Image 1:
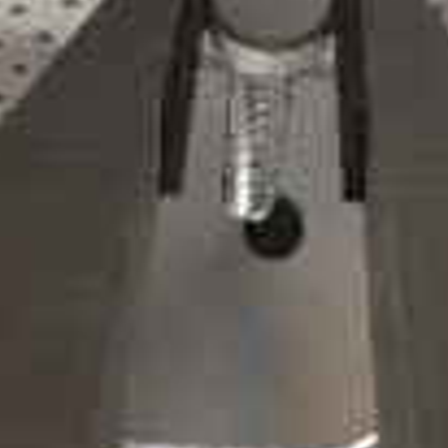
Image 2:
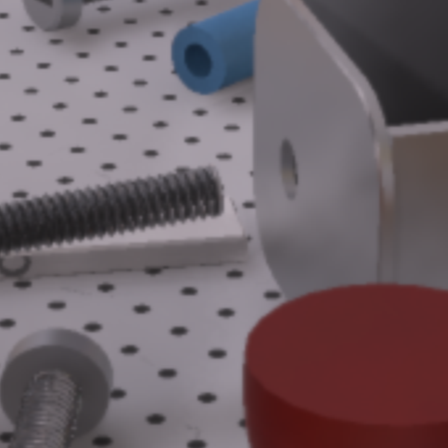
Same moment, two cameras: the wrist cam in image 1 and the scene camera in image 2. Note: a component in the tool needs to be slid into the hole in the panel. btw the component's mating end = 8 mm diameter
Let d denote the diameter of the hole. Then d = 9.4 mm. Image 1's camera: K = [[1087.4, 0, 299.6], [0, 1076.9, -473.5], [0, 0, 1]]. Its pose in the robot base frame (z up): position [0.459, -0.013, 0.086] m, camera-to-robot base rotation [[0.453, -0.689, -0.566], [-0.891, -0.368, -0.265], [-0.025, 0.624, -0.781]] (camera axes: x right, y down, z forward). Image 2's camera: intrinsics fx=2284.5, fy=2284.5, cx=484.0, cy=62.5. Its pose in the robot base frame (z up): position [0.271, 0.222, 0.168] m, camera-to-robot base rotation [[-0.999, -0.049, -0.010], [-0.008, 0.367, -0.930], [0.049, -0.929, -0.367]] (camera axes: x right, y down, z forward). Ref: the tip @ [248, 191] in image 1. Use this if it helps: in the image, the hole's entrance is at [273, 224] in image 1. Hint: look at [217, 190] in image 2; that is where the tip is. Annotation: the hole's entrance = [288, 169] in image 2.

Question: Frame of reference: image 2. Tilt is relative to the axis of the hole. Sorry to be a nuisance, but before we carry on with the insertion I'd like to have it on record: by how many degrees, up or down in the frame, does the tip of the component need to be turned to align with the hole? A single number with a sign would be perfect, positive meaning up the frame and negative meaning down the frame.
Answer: -4°
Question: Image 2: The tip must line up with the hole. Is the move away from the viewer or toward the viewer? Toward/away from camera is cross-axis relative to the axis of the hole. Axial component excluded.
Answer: away
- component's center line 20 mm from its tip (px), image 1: [256, 119]
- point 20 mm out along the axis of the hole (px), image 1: [286, 170]
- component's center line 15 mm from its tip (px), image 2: [116, 208]
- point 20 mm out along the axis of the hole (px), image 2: [156, 183]
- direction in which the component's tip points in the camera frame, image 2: [0.93, -0.16, 0.34]
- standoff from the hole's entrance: 12.1 mm
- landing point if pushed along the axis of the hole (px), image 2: [297, 181]
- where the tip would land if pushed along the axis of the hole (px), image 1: [242, 223]
